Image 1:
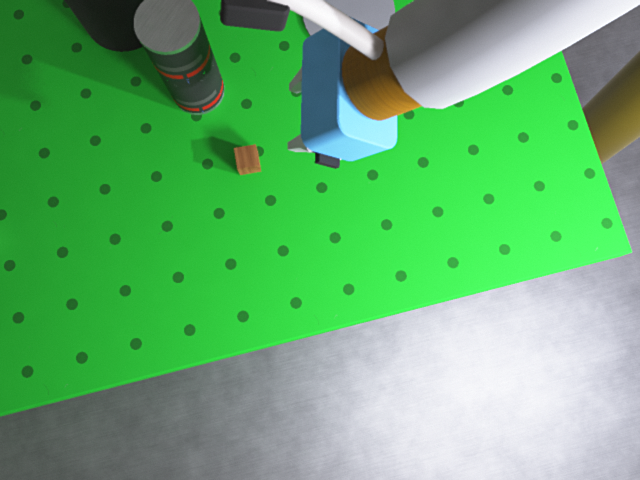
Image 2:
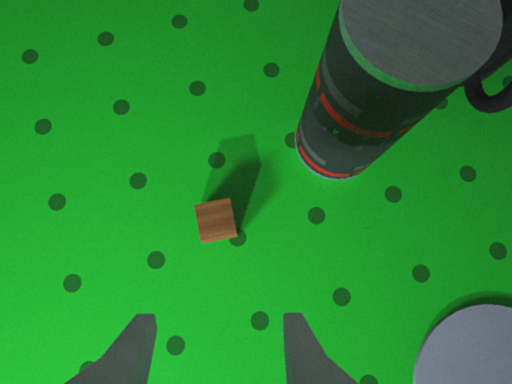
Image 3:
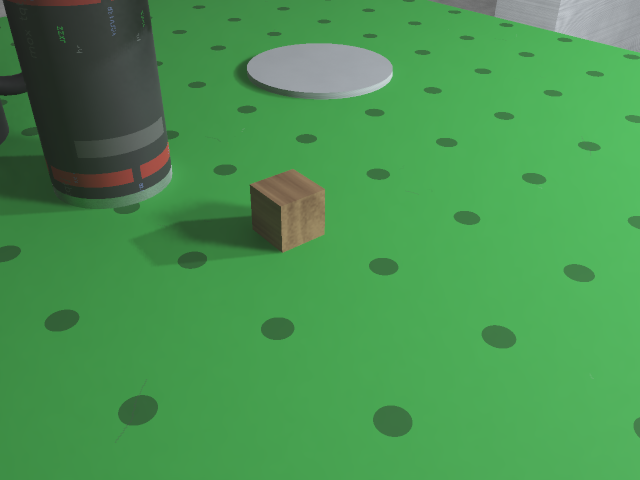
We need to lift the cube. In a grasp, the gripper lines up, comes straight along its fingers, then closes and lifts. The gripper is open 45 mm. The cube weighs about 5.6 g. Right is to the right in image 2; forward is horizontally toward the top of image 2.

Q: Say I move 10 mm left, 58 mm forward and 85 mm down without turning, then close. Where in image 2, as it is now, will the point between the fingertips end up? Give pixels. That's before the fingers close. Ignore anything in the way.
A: (213, 201)

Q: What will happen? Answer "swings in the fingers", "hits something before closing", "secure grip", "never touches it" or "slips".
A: secure grip
